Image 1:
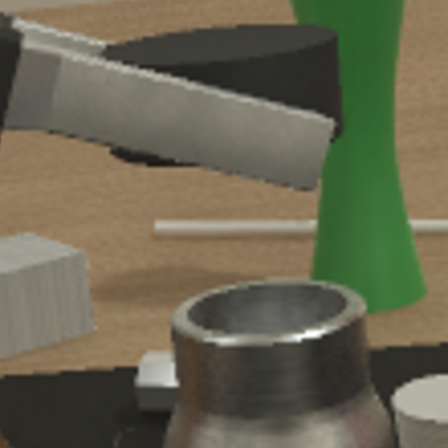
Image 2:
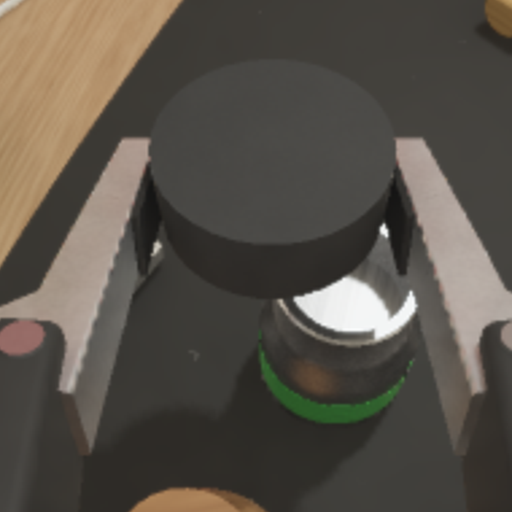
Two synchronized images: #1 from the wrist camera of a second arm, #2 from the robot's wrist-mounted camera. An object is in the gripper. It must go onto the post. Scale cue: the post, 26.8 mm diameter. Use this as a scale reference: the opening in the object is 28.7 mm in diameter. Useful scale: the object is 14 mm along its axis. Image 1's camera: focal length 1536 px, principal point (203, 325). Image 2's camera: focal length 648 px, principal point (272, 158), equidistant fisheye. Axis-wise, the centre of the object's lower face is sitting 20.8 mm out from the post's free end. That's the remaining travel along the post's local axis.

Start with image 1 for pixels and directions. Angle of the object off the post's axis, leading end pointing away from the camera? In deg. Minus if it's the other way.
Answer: 0

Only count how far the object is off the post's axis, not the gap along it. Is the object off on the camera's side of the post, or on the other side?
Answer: the other side

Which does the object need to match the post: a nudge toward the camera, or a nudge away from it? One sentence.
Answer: It needs a nudge toward the camera.

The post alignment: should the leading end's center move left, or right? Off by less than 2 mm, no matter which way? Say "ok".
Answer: right
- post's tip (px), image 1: (267, 307)
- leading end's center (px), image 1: (226, 140)
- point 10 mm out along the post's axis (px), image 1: (261, 236)
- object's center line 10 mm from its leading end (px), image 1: (220, 69)
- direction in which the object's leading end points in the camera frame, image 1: [0.09, 0.94, 0.32]
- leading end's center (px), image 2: (272, 202)
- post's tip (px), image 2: (350, 275)
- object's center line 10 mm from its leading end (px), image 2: (272, 158)
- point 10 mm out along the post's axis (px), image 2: (356, 243)
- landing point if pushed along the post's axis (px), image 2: (272, 274)
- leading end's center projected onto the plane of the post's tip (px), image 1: (239, 281)
